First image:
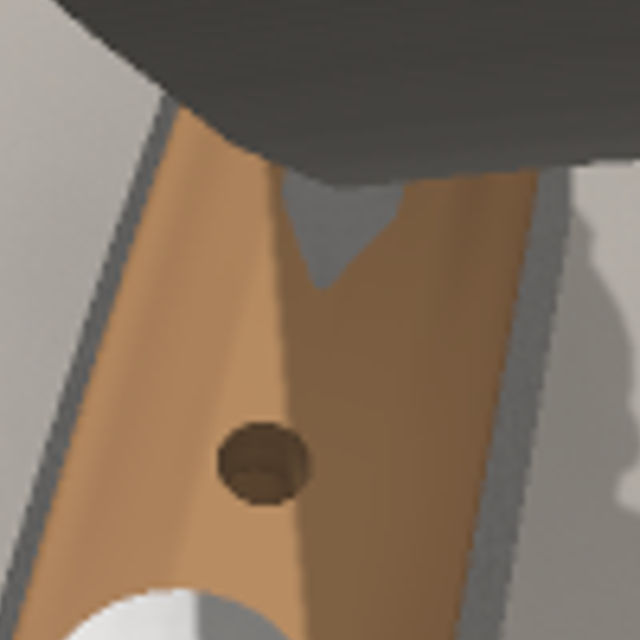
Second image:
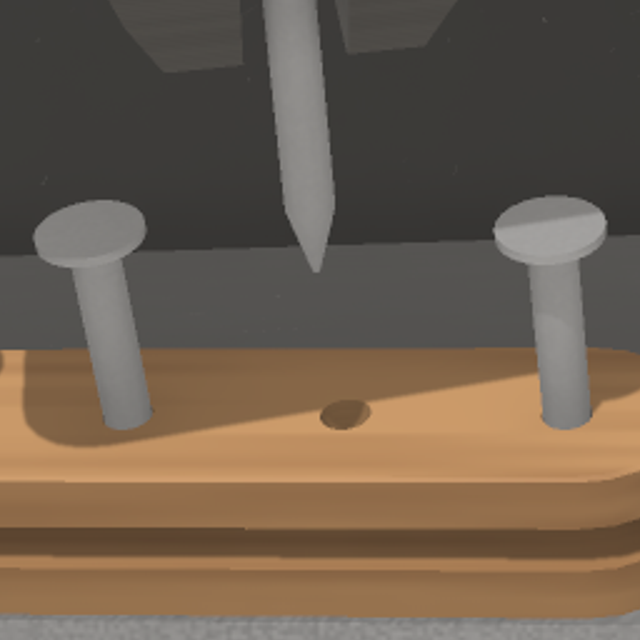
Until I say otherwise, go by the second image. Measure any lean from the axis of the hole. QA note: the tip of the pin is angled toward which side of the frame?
Left
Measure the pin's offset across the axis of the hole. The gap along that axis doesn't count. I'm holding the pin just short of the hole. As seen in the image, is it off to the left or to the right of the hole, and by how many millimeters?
To the left, 1 mm
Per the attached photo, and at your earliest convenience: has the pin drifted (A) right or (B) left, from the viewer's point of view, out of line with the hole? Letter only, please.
B
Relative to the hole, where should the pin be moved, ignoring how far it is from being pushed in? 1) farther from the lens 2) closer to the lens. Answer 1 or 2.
2
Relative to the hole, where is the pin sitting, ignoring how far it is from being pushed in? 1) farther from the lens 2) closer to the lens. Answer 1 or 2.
1
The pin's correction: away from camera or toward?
Toward the camera.
